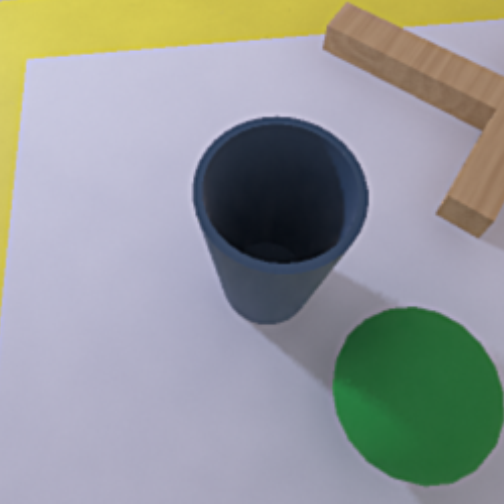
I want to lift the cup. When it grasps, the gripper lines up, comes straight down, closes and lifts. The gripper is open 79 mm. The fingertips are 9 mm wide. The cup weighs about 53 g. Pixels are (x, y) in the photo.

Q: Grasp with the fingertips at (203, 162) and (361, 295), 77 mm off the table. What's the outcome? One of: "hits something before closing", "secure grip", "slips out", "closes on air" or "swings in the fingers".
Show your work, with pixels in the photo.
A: Way in: clear.
The fingers overlap it by 22 mm from their tips.
Width at the pads: 59 mm
Once gripped, the pads press on it head-on.
Weight: about 53 g
Center of mass: (271, 243), 4 mm horizontally from the middle of where it's gripped
The pads can hold that.
Answer: secure grip
